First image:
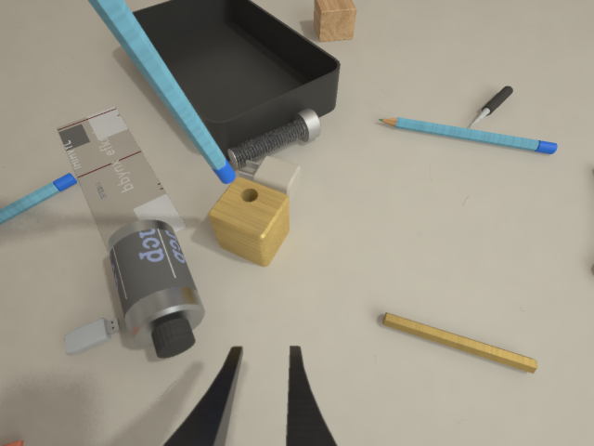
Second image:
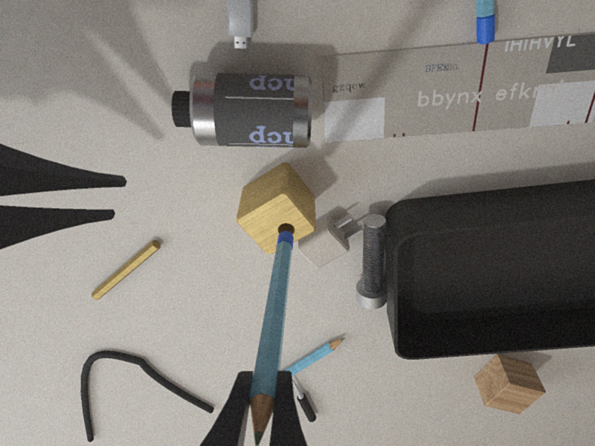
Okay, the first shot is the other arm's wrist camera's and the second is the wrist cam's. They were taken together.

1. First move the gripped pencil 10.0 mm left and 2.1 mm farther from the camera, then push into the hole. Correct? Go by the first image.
Not yet. That move goes the wrong way. Tilt the gripped pencil's back end 13 degrees right and 5 degrees farther from the camera, pivoting on its leading end. Move the gripped pencil 10.0 mm right and 2.1 mm farther from the camera. Then slide it straight in.
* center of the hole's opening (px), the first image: (249, 195)
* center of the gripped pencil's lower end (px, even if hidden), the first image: (228, 178)
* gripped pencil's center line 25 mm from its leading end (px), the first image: (209, 150)
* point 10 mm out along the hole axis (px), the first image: (247, 184)
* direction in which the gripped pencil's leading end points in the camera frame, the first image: [0.22, 0.41, 0.88]
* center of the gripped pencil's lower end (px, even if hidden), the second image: (285, 237)
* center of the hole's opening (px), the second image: (286, 230)
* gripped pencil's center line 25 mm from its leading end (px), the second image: (283, 256)
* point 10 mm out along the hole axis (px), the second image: (285, 239)
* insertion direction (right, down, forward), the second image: [0.01, -0.59, 0.81]
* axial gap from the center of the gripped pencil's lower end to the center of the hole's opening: 21.1 mm
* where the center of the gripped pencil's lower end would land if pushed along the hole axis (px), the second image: (286, 216)
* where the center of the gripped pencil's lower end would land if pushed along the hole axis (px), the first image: (234, 200)
